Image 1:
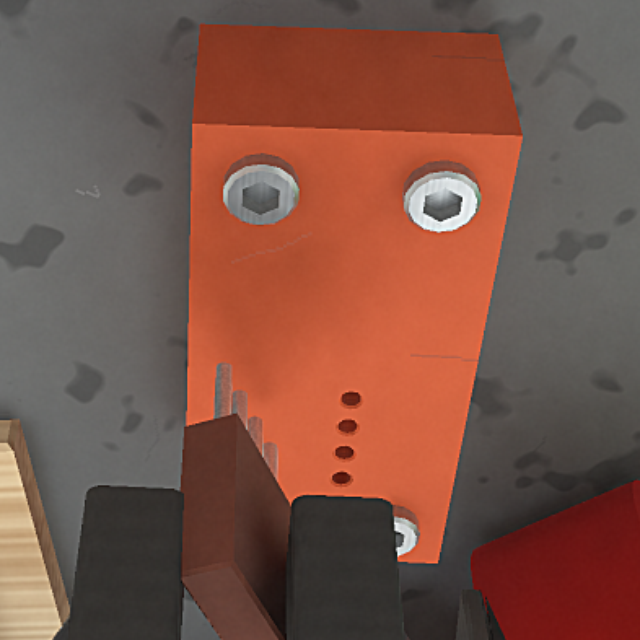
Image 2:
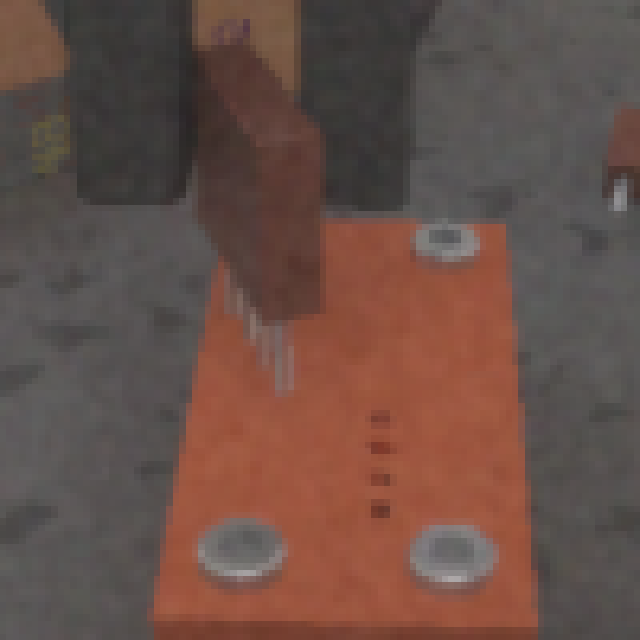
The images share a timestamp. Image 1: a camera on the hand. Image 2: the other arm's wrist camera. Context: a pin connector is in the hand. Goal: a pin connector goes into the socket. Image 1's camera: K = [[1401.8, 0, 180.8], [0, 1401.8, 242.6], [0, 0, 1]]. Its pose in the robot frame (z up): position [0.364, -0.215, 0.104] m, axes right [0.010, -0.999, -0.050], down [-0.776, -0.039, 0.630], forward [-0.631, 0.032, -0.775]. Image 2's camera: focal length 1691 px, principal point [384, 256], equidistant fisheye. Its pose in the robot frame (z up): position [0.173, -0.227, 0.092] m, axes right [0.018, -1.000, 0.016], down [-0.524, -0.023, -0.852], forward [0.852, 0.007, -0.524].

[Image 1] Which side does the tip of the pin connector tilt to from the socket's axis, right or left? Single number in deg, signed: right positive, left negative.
0.1
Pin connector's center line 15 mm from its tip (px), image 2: [254, 176]
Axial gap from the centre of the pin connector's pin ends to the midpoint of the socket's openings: 4 mm
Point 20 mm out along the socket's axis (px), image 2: [385, 223]
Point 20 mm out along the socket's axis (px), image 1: [356, 625]
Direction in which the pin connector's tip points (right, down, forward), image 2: [-0.02, 0.84, 0.54]
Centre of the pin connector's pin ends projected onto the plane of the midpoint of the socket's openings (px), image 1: [247, 375]
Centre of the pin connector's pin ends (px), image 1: [247, 408]
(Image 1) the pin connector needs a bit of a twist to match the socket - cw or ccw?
cw
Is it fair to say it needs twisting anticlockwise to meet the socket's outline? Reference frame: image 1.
No
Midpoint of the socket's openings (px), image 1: [346, 441]
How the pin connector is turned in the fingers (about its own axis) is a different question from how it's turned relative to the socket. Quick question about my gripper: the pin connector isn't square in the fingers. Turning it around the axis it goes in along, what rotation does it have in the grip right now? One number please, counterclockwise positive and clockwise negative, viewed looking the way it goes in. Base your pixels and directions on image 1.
24.0°
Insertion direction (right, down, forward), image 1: [0.05, -0.63, 0.78]
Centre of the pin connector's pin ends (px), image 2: [260, 350]
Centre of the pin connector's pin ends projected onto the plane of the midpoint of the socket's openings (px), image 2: [261, 394]
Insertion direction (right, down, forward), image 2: [-0.02, 0.85, 0.52]
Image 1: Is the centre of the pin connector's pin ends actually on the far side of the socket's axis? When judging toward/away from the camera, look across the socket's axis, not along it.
No
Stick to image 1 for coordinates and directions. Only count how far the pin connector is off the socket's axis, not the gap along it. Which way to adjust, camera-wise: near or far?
Far.
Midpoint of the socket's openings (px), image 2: [380, 461]
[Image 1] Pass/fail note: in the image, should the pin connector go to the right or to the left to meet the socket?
To the right
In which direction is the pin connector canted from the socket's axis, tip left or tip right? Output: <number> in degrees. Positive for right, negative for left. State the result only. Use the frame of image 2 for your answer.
0.1
